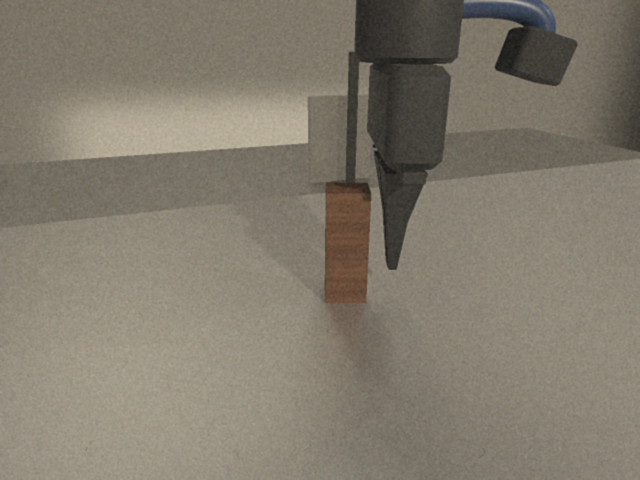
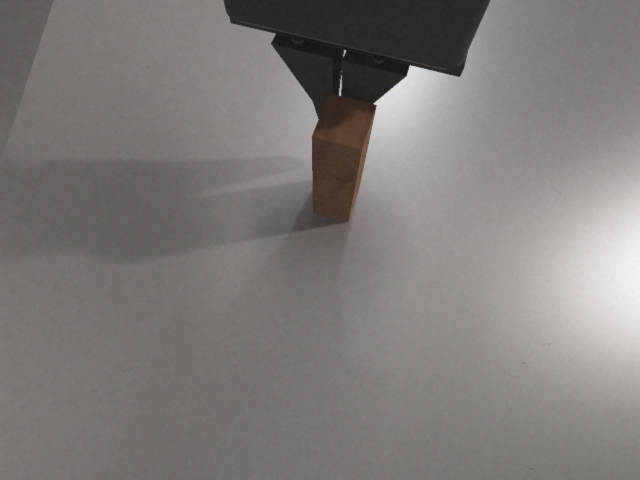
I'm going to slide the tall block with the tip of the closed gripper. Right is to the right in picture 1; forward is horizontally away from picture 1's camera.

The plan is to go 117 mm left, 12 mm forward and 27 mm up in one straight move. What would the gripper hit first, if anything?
The tall block
